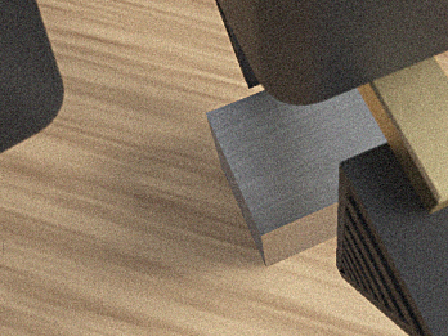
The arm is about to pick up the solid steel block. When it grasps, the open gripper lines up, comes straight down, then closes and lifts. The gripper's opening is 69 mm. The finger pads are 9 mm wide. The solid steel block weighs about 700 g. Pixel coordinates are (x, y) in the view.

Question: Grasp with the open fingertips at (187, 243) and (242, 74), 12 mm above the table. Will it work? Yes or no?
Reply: No
